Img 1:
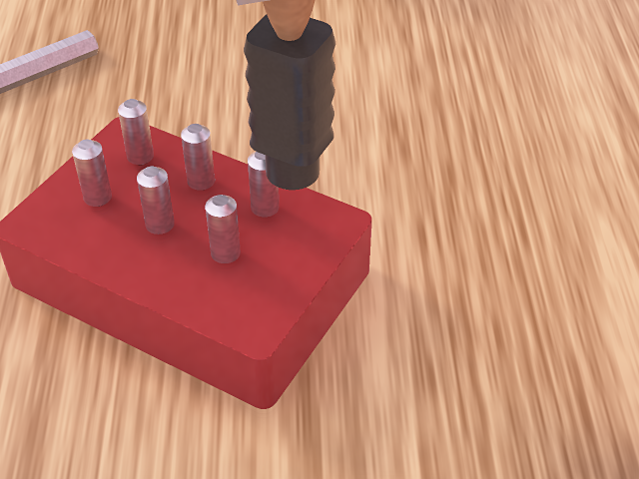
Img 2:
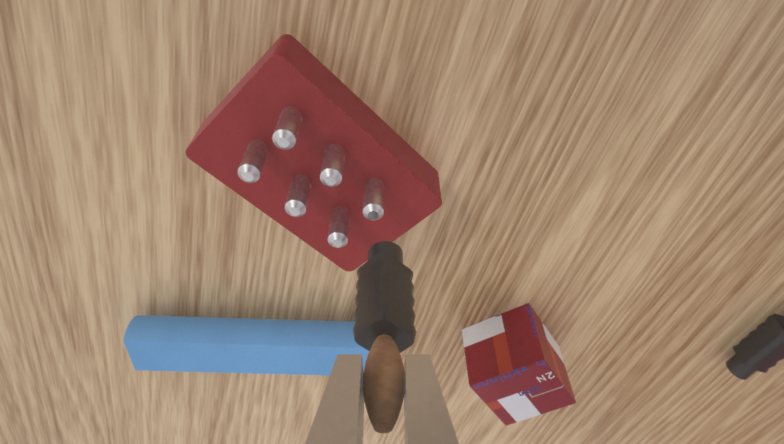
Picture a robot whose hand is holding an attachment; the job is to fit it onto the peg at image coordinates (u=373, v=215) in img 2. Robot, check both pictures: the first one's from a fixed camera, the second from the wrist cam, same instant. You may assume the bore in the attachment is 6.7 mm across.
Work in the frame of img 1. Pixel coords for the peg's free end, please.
[262, 154]

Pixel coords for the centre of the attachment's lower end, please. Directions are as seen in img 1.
[292, 172]

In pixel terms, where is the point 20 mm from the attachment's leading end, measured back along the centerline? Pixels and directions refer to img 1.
[290, 92]

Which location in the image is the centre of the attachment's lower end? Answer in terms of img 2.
[385, 253]

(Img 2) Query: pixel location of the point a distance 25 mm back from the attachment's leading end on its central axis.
[384, 316]

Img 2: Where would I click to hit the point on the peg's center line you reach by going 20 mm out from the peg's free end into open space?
[371, 261]

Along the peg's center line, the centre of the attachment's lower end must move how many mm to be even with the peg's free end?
4 mm

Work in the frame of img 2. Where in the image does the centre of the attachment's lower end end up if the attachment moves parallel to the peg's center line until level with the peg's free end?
[385, 244]

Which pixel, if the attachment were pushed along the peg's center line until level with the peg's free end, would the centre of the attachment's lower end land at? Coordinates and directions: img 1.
[293, 187]

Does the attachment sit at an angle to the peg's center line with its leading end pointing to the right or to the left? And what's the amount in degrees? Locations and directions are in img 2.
0°

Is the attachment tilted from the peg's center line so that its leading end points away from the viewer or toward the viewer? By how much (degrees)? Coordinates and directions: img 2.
0°

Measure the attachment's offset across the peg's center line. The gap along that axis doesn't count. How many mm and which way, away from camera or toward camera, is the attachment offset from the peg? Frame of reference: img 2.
11 mm away from the camera.

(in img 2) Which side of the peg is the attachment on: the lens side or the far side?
the far side
